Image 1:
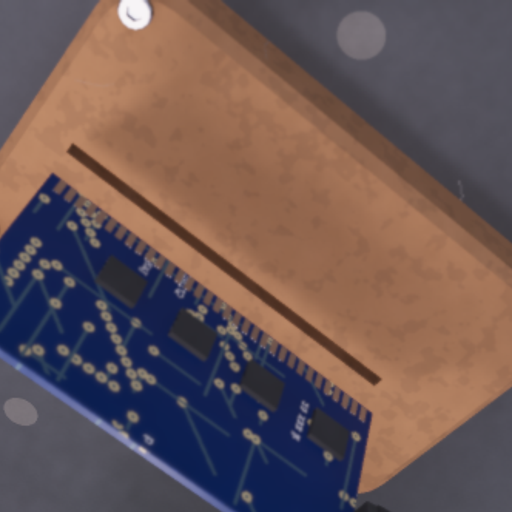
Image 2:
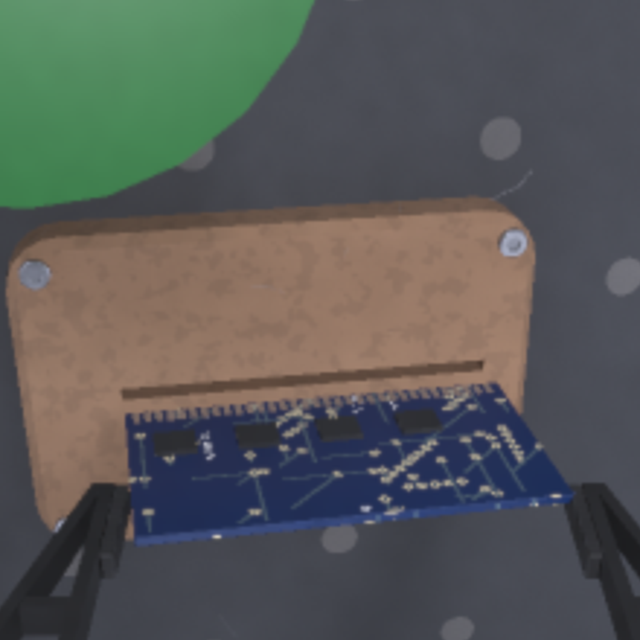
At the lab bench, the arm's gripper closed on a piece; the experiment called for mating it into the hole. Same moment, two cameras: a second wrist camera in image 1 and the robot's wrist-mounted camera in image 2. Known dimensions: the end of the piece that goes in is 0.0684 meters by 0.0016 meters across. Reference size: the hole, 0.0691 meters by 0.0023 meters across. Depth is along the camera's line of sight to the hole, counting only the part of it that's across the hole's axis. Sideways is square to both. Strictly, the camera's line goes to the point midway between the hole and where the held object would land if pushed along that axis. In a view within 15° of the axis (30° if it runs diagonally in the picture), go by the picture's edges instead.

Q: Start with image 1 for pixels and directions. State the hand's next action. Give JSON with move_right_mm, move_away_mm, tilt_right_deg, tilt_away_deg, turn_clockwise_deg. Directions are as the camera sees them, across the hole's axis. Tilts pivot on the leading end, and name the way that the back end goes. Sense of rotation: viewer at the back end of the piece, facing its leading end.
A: {"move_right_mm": 0.1, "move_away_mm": -0.2, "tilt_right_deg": 0, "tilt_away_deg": 0, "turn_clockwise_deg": 0}
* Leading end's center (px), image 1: (217, 300)
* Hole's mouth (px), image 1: (230, 270)
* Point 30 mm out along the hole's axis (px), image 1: (187, 371)
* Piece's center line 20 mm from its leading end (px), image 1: (187, 370)
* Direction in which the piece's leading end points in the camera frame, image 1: [0.20, -0.59, 0.78]
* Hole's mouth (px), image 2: (306, 379)
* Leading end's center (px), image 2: (315, 401)
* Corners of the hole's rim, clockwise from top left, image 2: (124, 388), (480, 360), (479, 370), (125, 400)
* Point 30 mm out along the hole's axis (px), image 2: (335, 457)
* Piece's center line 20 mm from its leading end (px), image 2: (335, 454)
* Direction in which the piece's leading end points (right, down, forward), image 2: [-0.17, -0.49, 0.85]
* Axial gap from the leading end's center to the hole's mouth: 9.5 mm
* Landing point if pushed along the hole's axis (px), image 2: (306, 378)
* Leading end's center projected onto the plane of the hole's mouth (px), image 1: (229, 270)
